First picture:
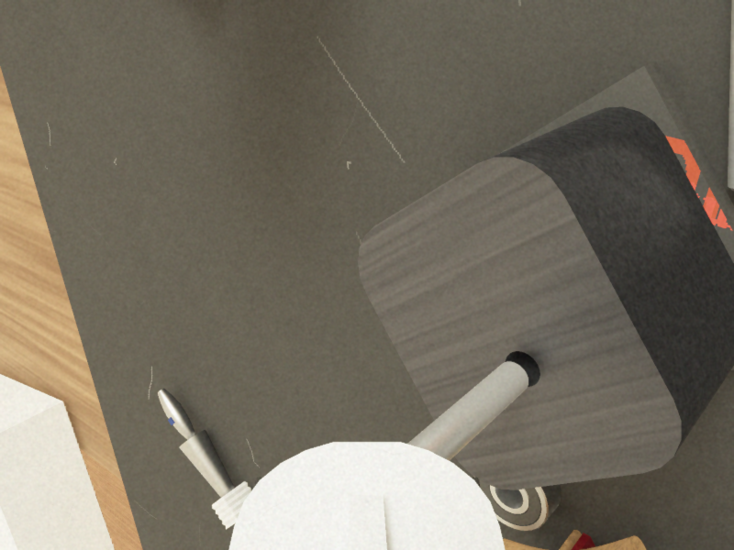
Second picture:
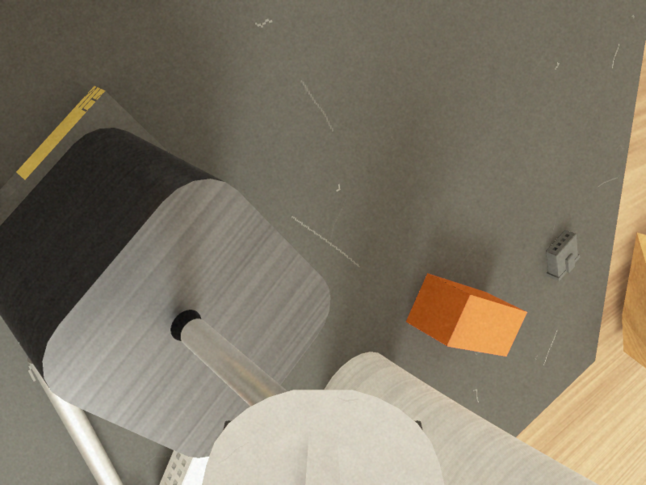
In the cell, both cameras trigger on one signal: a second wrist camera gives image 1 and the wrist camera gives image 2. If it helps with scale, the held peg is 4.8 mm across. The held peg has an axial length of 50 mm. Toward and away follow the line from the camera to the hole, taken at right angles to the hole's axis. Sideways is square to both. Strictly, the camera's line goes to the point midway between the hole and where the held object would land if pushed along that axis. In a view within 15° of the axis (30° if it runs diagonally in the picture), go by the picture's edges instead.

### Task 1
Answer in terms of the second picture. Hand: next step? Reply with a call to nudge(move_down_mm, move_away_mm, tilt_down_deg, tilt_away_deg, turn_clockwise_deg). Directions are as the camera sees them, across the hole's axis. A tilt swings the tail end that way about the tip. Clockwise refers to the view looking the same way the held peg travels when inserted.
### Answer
nudge(0.0, 0.0, 0, 0, 0)
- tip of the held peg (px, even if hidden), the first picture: [515, 375]
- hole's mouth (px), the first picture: [522, 369]
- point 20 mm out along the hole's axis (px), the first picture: [442, 439]
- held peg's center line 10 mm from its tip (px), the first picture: [477, 408]
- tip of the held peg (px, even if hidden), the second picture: [192, 330]
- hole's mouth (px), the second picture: [186, 325]
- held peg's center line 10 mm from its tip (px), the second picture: [225, 360]
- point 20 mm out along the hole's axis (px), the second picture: [256, 387]
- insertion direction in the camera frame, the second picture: [-0.64, -0.34, 0.68]
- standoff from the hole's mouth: 0.20 cm
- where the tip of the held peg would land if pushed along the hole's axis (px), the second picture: [186, 325]
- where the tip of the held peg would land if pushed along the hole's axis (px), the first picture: [522, 369]
